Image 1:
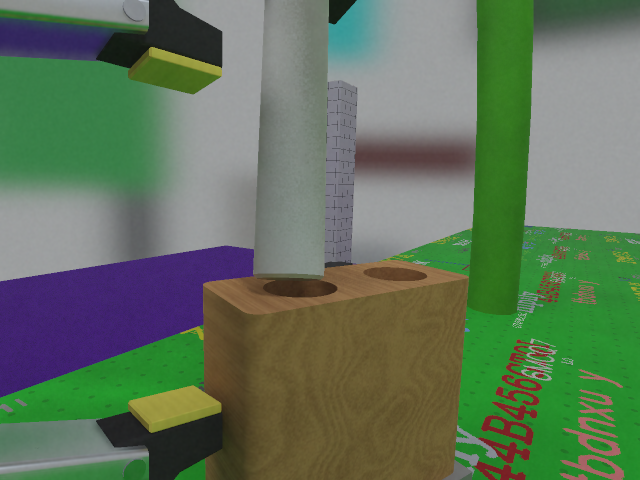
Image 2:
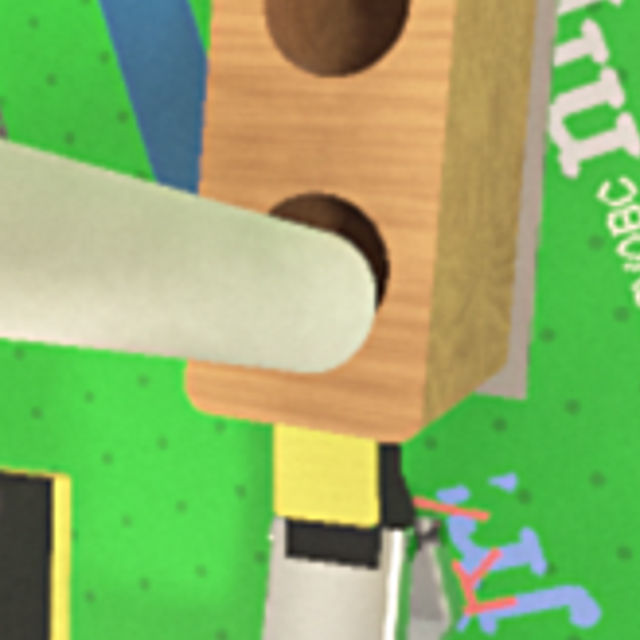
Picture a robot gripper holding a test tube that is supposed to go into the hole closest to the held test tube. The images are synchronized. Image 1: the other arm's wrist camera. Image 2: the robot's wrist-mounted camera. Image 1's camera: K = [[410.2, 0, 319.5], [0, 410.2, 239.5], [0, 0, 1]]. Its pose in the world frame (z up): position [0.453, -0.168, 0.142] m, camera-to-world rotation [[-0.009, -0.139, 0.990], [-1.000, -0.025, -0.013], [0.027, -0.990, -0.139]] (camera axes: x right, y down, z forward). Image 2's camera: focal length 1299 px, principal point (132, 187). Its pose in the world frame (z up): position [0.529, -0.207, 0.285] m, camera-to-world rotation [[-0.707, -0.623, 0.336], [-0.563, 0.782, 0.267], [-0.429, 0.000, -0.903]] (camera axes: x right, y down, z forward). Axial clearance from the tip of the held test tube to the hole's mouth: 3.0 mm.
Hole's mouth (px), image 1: (300, 287)
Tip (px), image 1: (288, 279)
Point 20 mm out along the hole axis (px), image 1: (301, 215)
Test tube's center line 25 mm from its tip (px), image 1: (291, 188)
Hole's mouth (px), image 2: (315, 267)
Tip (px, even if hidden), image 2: (315, 302)
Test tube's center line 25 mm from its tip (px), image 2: (210, 281)
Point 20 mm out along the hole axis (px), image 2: (266, 276)
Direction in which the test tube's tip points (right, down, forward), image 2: [0.61, 0.17, 0.77]
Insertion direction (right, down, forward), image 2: [0.43, 0.00, 0.90]
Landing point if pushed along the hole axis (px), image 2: (321, 300)
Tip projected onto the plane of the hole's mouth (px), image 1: (288, 290)

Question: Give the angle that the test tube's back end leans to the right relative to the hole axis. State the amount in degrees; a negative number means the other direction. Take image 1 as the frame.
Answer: 0.5

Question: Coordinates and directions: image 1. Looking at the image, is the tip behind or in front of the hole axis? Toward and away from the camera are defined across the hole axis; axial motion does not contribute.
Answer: In front

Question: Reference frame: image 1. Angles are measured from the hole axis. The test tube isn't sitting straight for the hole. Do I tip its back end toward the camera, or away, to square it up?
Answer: Toward

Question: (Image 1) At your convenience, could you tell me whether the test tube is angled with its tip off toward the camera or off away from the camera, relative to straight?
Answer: Toward
